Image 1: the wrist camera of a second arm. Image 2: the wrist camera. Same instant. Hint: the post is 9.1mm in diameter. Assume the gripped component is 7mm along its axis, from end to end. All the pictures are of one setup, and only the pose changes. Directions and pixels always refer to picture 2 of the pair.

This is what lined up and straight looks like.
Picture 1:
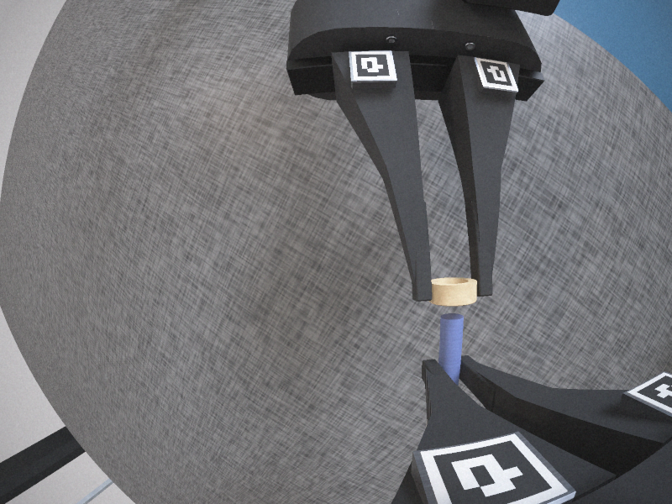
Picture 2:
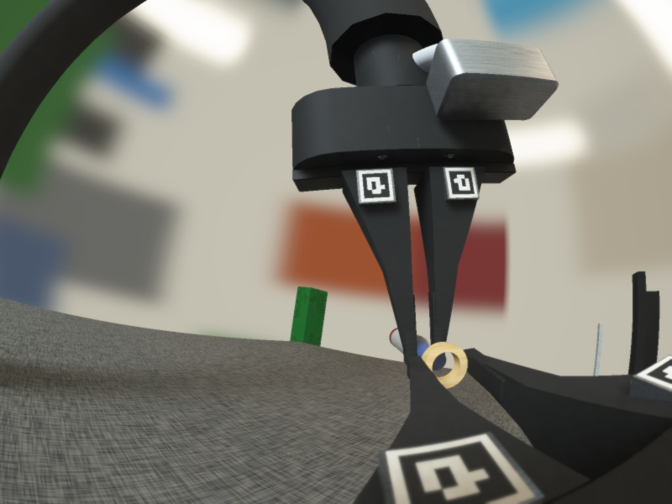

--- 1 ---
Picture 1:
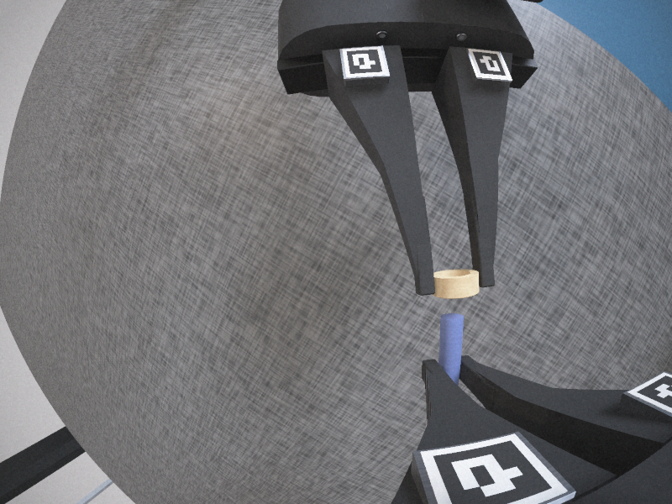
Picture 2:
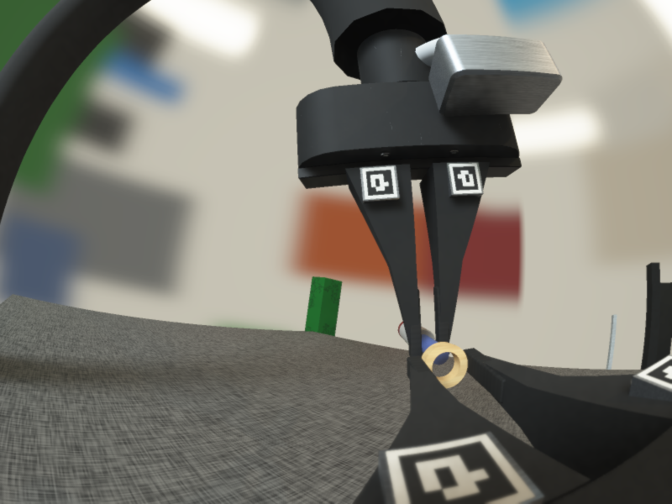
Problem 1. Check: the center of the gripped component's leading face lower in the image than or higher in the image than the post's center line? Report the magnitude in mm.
lower, 1.7 mm
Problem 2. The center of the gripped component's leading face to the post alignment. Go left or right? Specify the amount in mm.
right, 1.6 mm
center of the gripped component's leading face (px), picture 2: [441, 363]
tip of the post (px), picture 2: [439, 355]
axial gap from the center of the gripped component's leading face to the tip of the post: 8.9 mm
